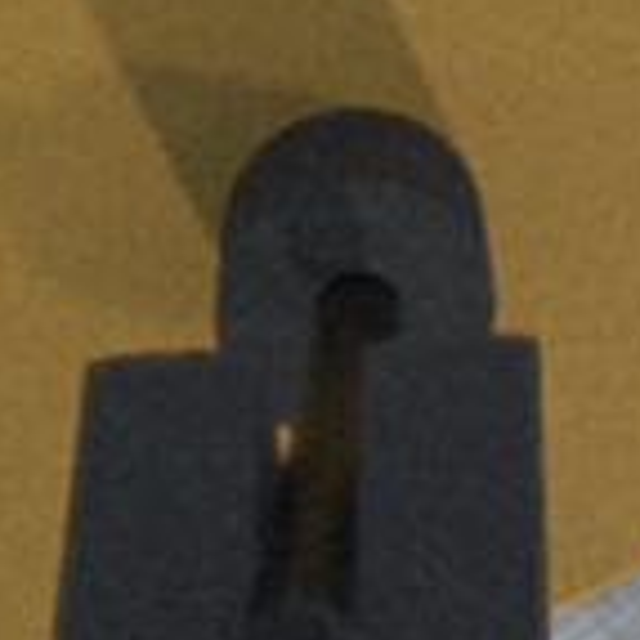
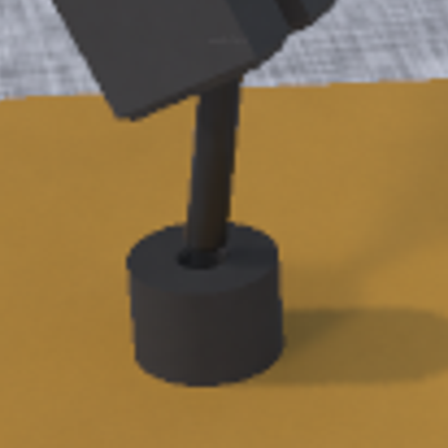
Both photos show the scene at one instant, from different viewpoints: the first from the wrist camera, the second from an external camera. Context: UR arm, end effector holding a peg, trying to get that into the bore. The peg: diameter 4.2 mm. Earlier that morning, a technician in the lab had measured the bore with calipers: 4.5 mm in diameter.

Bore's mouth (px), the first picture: [356, 312]
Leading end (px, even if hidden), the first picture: [358, 316]
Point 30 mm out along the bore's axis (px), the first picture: [364, 635]
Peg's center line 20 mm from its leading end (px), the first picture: [331, 466]
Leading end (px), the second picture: [205, 244]
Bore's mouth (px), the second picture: [202, 256]
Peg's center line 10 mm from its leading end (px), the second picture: [214, 154]
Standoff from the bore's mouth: 1 mm
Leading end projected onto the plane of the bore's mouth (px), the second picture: [206, 257]
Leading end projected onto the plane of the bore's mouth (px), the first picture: [357, 304]
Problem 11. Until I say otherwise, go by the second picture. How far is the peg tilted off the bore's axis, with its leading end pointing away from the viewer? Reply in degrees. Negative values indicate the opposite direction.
0
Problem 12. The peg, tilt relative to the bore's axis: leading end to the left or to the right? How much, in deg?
8° left
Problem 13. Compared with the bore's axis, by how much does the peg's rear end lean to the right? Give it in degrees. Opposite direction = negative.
8
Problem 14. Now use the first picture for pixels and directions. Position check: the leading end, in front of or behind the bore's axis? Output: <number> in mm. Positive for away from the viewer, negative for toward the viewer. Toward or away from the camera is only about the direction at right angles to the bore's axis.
0
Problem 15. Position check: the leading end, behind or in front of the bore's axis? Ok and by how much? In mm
0 mm
